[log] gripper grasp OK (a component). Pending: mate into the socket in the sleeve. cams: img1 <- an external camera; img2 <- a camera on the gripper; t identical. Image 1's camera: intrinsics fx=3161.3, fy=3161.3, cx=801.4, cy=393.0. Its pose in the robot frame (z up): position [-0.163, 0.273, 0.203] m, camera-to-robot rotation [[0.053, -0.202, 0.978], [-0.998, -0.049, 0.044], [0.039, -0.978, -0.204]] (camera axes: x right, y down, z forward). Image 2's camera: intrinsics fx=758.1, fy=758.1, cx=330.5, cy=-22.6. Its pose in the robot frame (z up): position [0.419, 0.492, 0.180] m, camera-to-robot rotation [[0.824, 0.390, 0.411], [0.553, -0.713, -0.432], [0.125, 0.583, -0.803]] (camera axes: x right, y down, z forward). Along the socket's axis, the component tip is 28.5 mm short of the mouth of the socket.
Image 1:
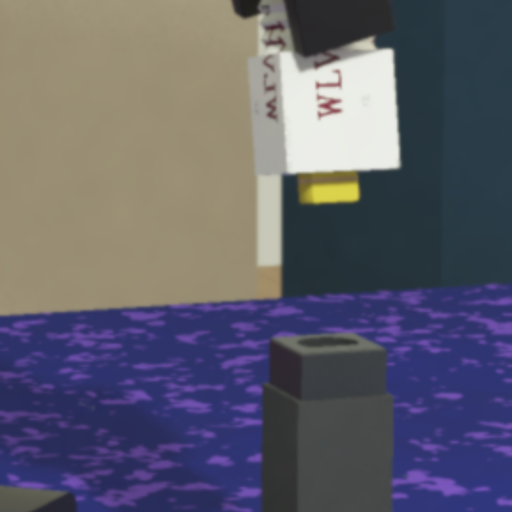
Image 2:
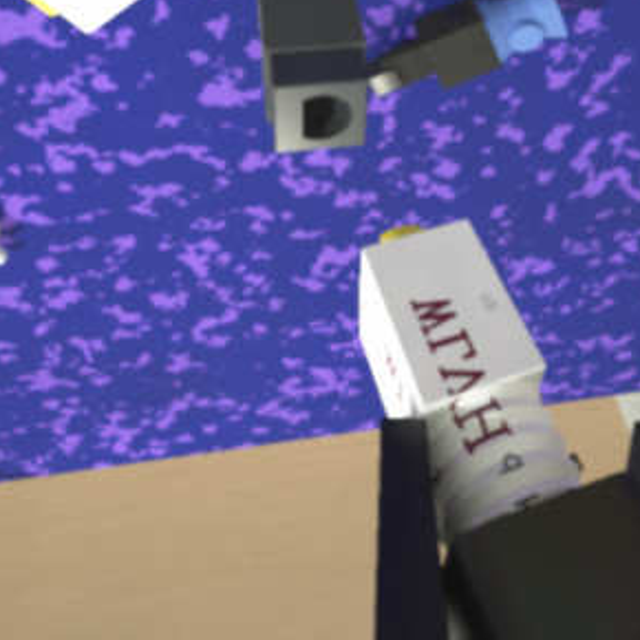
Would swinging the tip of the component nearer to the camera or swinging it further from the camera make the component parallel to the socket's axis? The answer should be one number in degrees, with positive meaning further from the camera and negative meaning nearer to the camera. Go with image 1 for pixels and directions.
9
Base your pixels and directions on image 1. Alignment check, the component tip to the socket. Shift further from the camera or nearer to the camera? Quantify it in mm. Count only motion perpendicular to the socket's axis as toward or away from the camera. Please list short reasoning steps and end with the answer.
Image 1: tip at (329, 202), socket at (327, 342)
Image 2: tip at (397, 247), socket at (320, 118)
Let g be the gap along the axis, d the offset away from image 1's camera, and s the offset to the right in image 1
s ≈ 0.1 mm
In image 1 it looks 30.2 mm out along the axis: 0.98 g + 0.19 d = 30.2
In image 2 it looks 10.0 mm across the axis (right is positive): 0.88 d - 0.47 s = 10.0
Solving: g = 28.6 mm, d = 11.4 mm
Final answer: 11.4 mm nearer
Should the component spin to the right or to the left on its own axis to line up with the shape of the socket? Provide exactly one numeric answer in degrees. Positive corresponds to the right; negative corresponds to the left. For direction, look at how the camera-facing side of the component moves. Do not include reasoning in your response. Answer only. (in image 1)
-2
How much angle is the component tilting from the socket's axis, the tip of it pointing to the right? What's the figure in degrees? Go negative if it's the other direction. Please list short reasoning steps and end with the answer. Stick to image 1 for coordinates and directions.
Tip at (329, 202)
30 mm back along its center line: (320, 61)
If it were straight, that would be at (330, 62)
The difference has a component of 10.5 px to the left
At about 4.74 px/mm, that's 10.5 / 4.74 = 2.2 mm
Its back end leans asin(2.2 / 30) = 4° that way, so its tip points to the right
Final answer: 4
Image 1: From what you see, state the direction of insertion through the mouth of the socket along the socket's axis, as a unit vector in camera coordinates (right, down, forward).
[-0.04, 0.98, 0.20]
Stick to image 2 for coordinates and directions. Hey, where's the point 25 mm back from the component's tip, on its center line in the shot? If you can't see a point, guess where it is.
(457, 383)
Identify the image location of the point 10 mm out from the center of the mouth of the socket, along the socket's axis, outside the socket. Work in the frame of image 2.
(326, 156)
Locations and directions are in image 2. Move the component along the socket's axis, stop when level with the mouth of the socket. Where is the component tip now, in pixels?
(371, 128)
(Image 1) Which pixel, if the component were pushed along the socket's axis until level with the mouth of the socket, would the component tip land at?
(328, 332)
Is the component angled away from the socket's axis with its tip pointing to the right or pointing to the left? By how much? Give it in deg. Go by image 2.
10° left
